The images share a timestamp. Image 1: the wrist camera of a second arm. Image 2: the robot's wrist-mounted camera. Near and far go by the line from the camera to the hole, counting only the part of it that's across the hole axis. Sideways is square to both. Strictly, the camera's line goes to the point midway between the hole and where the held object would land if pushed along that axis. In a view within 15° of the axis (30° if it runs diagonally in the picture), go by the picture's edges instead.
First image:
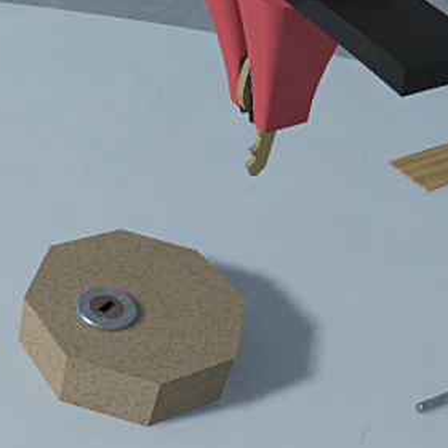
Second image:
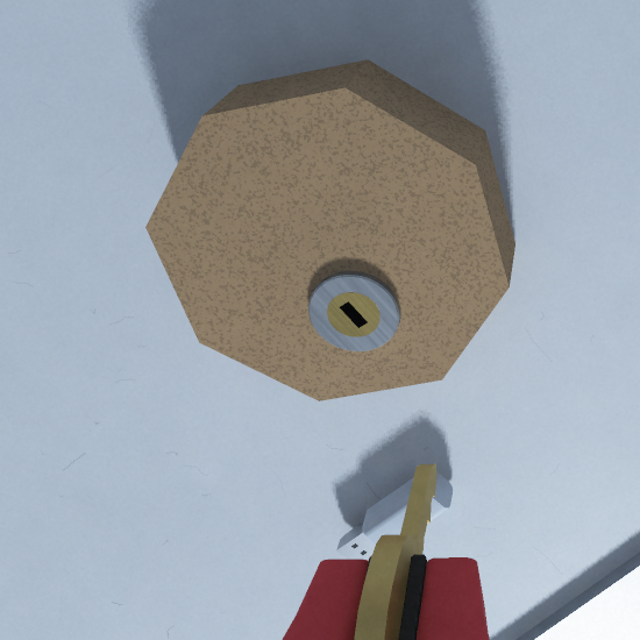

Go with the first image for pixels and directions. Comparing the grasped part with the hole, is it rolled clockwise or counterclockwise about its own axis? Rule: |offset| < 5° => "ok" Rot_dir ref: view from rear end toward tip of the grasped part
Clockwise
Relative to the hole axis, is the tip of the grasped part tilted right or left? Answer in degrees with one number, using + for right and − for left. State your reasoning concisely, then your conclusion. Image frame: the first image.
Tip at (251, 173)
10 mm back along its center line: (260, 143)
If it were straight, that would be at (260, 143)
The difference has a component of 0.2 px right
At about 3.63 px/mm, that's 0.2 / 3.63 = 0.1 mm
Its rear end leans asin(0.1 / 10) = 1° that way, so its tip points left
=> -1
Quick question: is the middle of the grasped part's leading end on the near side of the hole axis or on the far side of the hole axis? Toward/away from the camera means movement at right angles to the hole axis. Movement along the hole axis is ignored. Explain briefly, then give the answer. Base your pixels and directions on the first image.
The first image: tip at (251, 173), hole at (106, 306)
The second image: tip at (429, 469), hole at (353, 314)
Let g be the gap along the axis, d the offset away from the first image's camera, and s the offset to the right in the first image
s ≈ 33.6 mm
In the first image it looks 44.7 mm out along the axis: 0.75 g + 0.65 d - 0.05 s = 44.7
In the second image it looks 19.1 mm across the axis (right is positive): -0.99 d + 0.1 s = 19.1
Solving: g = 75.6 mm, d = -15.9 mm
=> Near side
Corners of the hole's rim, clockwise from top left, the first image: (97, 309), (109, 300), (115, 304), (104, 313)
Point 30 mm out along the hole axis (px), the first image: (120, 239)
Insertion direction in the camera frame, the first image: [-0.10, 0.75, 0.65]
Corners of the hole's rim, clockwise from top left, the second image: (339, 307), (348, 301), (368, 322), (358, 328)
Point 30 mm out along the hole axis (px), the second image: (319, 393)
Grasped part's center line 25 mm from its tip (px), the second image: (398, 609)
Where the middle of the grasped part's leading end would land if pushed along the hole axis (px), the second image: (481, 238)
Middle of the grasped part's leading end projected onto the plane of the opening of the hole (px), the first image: (193, 361)
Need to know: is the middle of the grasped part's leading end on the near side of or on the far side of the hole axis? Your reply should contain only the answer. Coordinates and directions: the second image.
Near side
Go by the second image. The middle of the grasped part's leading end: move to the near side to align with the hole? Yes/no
No
